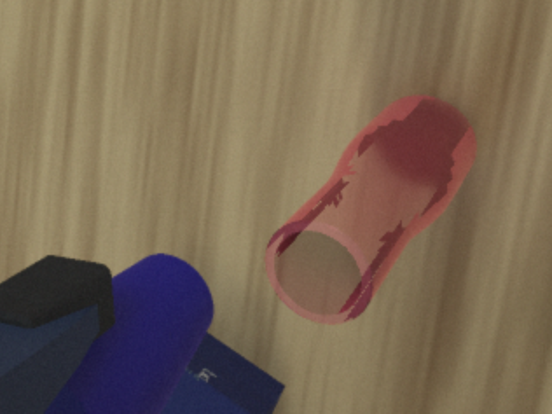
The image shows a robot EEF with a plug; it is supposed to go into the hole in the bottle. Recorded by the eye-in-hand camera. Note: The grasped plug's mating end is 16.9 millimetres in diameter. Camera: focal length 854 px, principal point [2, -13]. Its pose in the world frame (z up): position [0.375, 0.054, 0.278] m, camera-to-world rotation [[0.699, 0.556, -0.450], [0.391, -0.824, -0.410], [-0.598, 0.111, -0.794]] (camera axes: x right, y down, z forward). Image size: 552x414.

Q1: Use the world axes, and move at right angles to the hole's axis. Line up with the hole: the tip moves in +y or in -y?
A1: -y
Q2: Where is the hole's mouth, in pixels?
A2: [316, 272]
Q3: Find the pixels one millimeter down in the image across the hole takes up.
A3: 4.6
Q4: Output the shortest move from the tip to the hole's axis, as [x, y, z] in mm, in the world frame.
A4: [12.6, -16.3, 0.0]
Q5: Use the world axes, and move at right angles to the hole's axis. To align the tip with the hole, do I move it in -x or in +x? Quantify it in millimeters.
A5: 12.6 mm +x
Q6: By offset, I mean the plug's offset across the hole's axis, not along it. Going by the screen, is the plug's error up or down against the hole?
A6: The error is up on the screen.
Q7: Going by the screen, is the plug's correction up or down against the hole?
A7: The correction is down on the screen.
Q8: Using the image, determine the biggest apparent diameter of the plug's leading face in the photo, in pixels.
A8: 96
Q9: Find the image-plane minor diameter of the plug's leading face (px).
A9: 70
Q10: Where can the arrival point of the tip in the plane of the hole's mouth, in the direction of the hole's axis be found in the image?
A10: [306, 174]
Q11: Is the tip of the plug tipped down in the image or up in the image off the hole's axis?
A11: up
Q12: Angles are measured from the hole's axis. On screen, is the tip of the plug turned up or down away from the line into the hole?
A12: up
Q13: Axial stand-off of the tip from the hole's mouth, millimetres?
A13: 62.5 mm
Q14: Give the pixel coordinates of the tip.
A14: [171, 296]
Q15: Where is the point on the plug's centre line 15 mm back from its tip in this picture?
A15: [122, 347]
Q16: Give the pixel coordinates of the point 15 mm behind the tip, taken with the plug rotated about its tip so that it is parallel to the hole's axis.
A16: [121, 341]
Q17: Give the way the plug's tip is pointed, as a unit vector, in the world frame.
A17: [-0.03, 0.05, -1.00]
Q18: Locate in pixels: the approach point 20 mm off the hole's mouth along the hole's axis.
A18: [283, 313]
